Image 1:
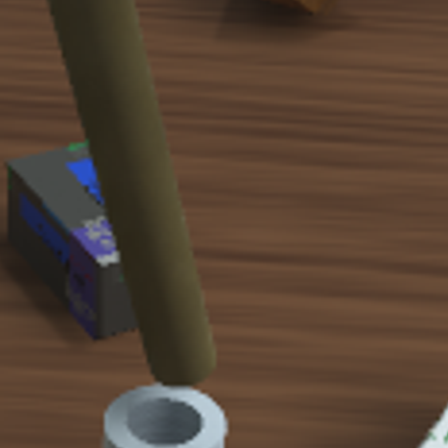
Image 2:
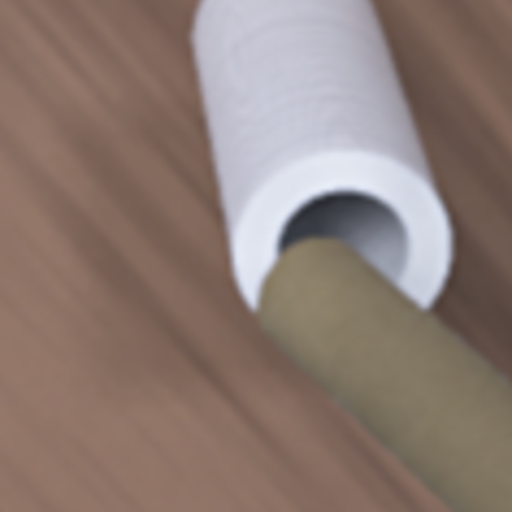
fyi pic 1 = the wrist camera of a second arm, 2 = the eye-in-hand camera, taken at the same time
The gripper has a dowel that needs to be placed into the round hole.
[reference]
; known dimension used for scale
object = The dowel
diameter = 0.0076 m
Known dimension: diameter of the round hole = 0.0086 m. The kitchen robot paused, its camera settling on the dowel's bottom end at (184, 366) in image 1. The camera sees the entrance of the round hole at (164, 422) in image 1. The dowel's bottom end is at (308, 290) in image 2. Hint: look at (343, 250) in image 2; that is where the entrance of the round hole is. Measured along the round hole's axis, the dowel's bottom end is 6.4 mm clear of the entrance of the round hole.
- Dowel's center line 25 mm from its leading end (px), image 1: (145, 214)
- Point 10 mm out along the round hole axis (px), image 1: (166, 350)
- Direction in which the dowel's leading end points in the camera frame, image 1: [0.16, 0.65, 0.74]
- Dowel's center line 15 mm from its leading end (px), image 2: (411, 383)
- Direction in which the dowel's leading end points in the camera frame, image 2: [-0.53, -0.36, 0.77]
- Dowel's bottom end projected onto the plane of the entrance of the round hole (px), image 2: (298, 249)
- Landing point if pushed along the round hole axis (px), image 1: (182, 411)
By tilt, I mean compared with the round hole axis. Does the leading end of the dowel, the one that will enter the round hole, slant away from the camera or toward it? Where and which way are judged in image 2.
toward
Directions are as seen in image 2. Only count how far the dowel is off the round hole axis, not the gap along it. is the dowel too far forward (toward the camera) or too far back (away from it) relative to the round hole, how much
too far forward, 0.8 mm
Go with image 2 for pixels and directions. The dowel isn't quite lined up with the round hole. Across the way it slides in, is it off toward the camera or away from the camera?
toward
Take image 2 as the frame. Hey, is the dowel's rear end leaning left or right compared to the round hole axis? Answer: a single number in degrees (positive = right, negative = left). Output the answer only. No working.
18
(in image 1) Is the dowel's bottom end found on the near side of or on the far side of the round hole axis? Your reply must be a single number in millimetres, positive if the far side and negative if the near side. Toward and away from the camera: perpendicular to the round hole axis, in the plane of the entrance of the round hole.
2.0
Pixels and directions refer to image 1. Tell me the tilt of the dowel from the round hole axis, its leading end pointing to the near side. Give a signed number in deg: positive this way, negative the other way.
-15
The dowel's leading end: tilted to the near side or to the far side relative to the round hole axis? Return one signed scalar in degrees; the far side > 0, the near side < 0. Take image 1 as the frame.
15
